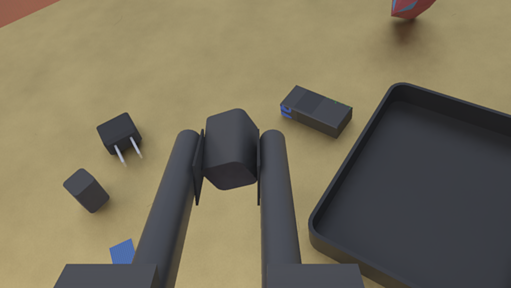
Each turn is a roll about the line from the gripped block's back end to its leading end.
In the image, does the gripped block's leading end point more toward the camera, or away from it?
Away
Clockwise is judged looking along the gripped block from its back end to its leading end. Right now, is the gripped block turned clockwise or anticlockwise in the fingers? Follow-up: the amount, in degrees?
Anticlockwise, 25.5 degrees
